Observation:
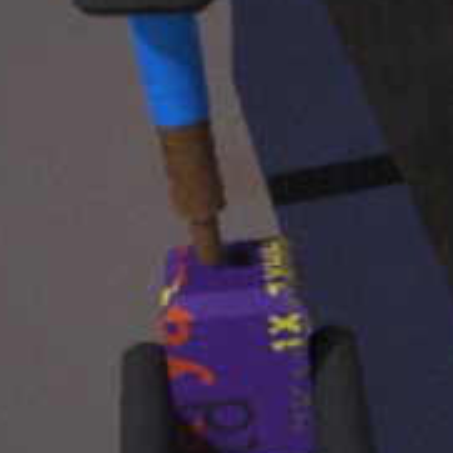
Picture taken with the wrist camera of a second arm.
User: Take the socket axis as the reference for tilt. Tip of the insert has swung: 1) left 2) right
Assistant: 2

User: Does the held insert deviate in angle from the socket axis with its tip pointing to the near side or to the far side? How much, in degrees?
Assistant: far side, 3 deg

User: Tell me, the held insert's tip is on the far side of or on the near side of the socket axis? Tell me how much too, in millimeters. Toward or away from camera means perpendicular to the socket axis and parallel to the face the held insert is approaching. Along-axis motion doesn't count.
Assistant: near side, 1.4 mm

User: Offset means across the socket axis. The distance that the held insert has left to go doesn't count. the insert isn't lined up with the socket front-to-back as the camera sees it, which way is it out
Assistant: forward, toward the camera
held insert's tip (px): (210,257)
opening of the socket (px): (241,259)
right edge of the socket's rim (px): (257,257)
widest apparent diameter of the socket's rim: 32 px
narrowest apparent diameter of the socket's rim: 16 px
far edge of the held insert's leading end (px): (209,249)
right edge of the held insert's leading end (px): (224,254)
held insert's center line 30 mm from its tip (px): (167,38)
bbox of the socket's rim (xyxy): [226, 251, 257, 267]
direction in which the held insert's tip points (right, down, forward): [0.15, 0.87, 0.47]
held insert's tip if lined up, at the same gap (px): (240,248)
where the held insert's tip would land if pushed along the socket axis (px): (211,268)
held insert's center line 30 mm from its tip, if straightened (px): (184,32)
